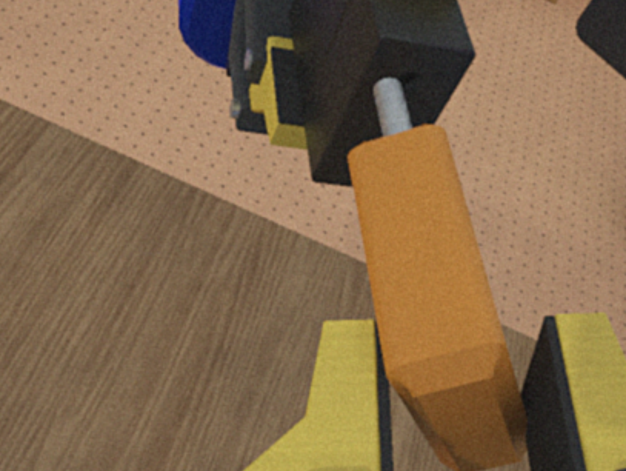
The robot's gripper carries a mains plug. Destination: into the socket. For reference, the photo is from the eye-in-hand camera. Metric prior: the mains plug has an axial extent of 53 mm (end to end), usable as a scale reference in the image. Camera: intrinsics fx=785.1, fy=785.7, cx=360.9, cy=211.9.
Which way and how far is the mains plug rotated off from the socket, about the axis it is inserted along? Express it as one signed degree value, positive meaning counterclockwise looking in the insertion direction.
+36°

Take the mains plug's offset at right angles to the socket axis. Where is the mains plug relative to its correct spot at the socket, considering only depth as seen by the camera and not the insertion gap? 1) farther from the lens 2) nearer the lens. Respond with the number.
2

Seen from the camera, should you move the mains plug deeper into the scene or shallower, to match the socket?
Deeper

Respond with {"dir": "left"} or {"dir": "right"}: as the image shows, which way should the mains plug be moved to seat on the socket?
{"dir": "left"}

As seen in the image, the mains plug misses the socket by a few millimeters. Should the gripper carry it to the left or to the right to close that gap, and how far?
To the left, 2 mm

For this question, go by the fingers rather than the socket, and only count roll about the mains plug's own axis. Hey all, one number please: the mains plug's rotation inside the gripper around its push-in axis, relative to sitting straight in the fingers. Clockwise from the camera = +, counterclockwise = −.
-14°

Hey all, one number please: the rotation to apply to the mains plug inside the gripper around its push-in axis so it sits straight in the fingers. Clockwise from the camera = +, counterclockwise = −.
14°

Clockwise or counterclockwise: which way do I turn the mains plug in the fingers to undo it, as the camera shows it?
clockwise
